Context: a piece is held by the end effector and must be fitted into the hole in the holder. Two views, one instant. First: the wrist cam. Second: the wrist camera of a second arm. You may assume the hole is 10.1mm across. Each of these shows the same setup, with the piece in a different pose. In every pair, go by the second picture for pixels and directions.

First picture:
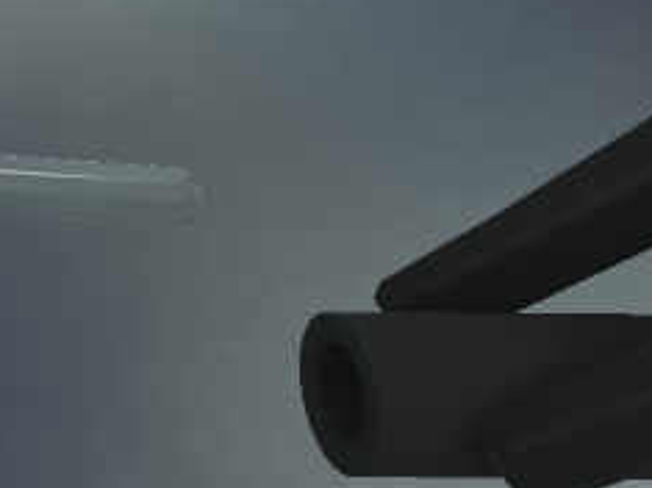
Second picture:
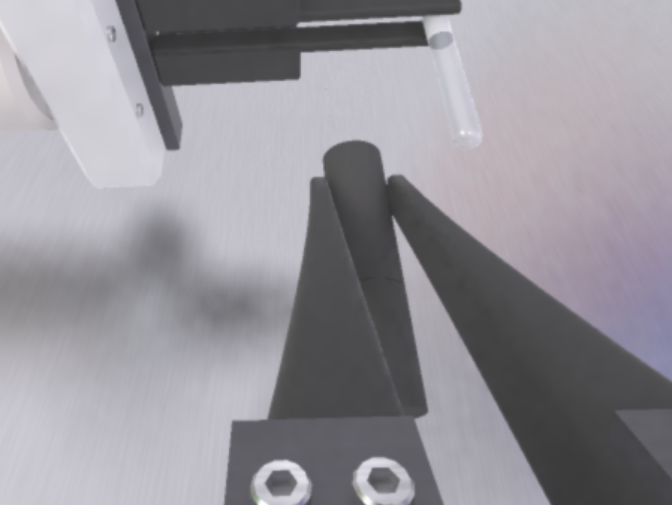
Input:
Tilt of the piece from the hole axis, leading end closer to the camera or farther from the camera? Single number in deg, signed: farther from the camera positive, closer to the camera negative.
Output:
3

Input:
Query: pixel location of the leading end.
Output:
x=470, y=146

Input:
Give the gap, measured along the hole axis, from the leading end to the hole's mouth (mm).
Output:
2.7

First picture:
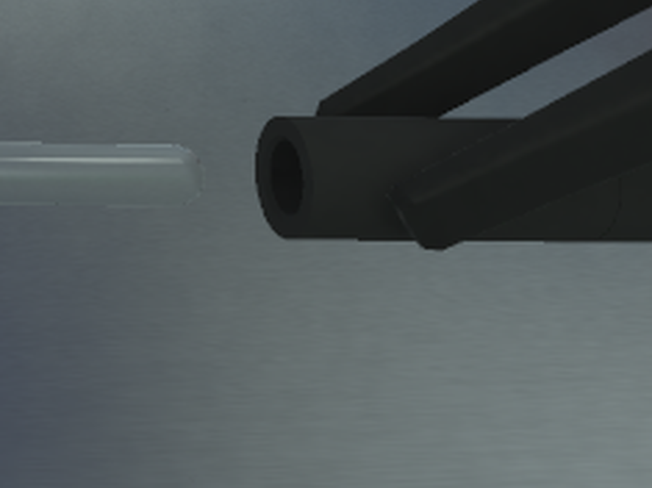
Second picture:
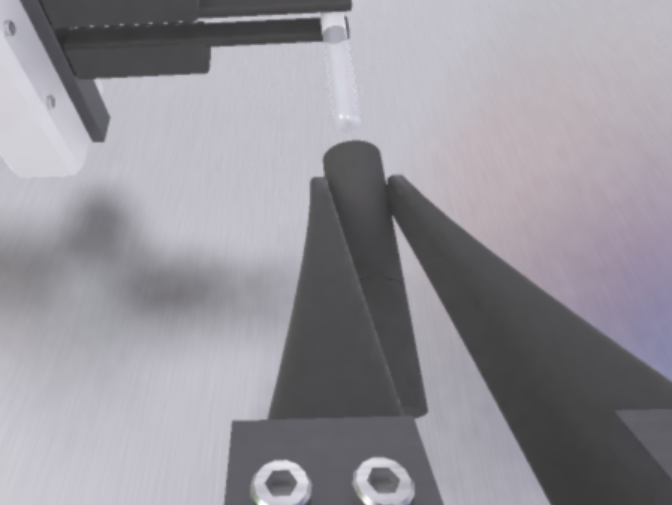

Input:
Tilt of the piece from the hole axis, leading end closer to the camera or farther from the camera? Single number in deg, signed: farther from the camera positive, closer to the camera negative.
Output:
0

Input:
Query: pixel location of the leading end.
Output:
x=348, y=129

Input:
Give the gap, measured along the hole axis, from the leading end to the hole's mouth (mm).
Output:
10.9
